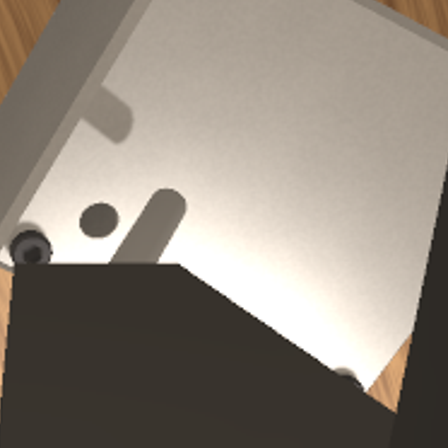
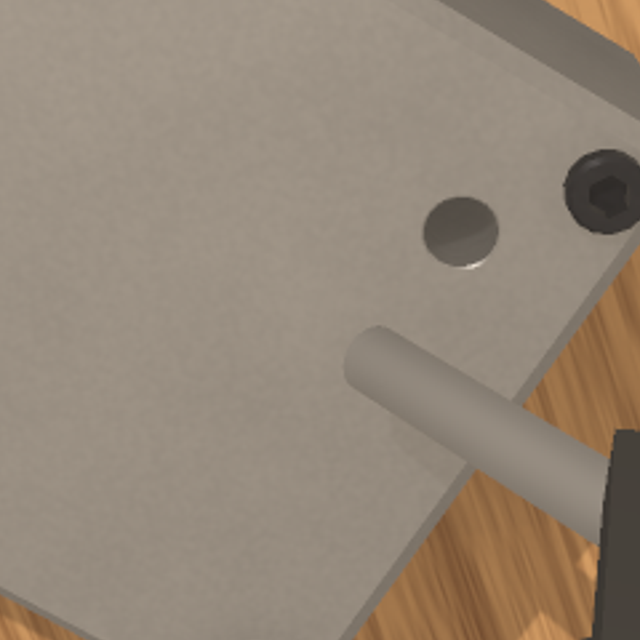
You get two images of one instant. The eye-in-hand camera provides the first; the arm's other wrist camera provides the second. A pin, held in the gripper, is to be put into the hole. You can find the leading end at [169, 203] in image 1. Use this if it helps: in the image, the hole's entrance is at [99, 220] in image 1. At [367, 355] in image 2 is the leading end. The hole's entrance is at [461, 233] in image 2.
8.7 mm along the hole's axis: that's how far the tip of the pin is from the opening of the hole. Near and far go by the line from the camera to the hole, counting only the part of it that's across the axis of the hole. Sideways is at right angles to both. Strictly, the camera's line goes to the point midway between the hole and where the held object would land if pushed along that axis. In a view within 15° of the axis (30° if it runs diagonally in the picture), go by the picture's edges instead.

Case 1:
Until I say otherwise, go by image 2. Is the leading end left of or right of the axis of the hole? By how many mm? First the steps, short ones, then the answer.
Leading end at [367, 355], hole at [461, 233]
Gap along the axis ≈ 8.7 mm
Pushed straight in, it lands at [360, 307]
Its miss has a component of 113.4 px left
Scale that way ≈ 12.95 px/mm
Offset = 113.4 / 12.95 = 8.8 mm
Answer: 8.8 mm left
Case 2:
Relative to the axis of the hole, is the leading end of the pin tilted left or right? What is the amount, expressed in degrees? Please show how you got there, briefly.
Leading end at [367, 355]
20 mm back along its center line: [547, 467]
If it were straight, that would be at [385, 490]
The difference has a component of 164.1 px right
At about 15.49 px/mm, that's 164.1 / 15.49 = 10.6 mm
Its tail end leans asin(10.6 / 20) = 32° that way, so its leading end points left
Answer: 32° left
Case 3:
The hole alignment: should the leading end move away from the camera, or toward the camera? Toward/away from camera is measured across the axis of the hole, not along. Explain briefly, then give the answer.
Image 2: leading end at [367, 355], hole at [461, 233]
Image 1: leading end at [169, 203], hole at [99, 220]
Let g be the gap along the axis, d the offset away from image 2's camera, and s the offset to the right in image 2
s ≈ -8.8 mm
In image 2 it looks 6.9 mm out along the axis: 0.38 g + 0.92 d + 0.07 s = 6.9
In image 1 it looks 3.0 mm out along the axis: 0.5 g - 0.82 d - 0.26 s = 3.0
Solving: g = 8.8 mm, d = 4.5 mm
Answer: Toward
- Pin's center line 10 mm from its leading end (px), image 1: [151, 232]
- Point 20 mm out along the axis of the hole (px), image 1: [141, 285]
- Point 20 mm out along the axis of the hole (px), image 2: [492, 343]
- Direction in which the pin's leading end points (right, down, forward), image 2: [-0.53, -0.26, 0.81]
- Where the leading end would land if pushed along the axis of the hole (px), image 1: [149, 179]
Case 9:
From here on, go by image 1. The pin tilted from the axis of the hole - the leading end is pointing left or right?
Right
